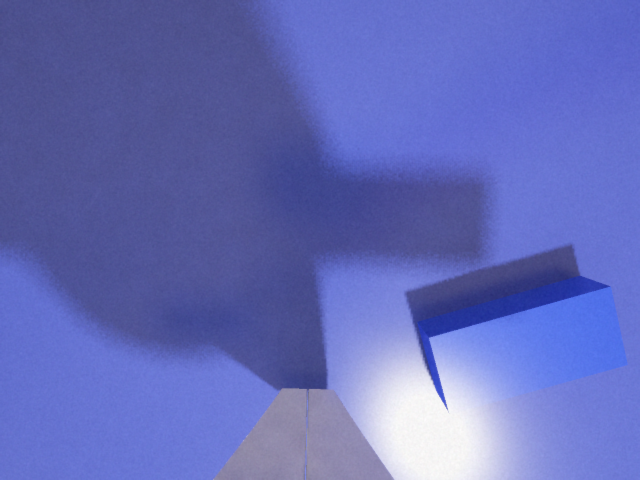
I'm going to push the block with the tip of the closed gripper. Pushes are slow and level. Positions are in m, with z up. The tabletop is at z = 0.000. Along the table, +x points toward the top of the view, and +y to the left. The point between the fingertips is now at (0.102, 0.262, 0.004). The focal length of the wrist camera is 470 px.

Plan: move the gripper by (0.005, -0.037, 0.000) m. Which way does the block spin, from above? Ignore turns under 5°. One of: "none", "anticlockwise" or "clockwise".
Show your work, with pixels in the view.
The push goes from (307, 397) to (451, 378).
In the view, it goes mostly right.
The center of mass is at (517, 342). Projected to the push's height, it's at (513, 339).
The push's line passes below the center of mass.
Pushing right, below the center of mass, turns it counterclockwise.
Answer: anticlockwise

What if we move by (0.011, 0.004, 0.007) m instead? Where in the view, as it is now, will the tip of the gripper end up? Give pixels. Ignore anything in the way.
(291, 368)

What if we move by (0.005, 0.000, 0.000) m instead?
(307, 378)
